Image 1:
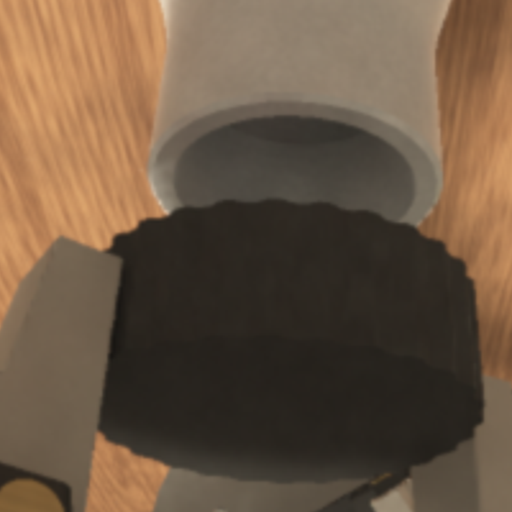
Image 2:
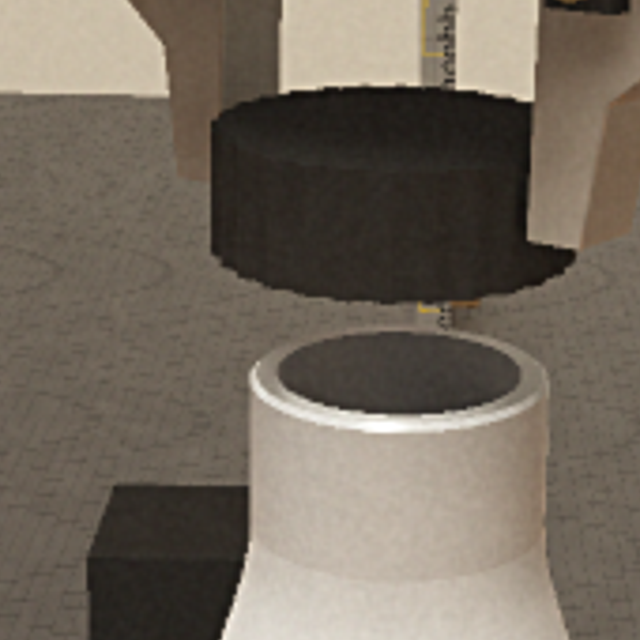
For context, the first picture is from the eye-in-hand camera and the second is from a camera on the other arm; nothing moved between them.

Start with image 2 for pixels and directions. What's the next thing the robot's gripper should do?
Shift the held cap 0.6 mm to the right. Then slide it straight on.
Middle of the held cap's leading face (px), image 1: (282, 302)
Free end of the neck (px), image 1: (294, 190)
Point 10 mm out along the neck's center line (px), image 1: (290, 281)
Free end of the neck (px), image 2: (399, 371)
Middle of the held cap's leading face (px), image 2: (394, 247)
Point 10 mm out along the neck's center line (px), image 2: (401, 268)
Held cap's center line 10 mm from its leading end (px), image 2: (396, 141)
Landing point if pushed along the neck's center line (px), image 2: (392, 371)
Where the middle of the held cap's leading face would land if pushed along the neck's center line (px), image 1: (287, 191)
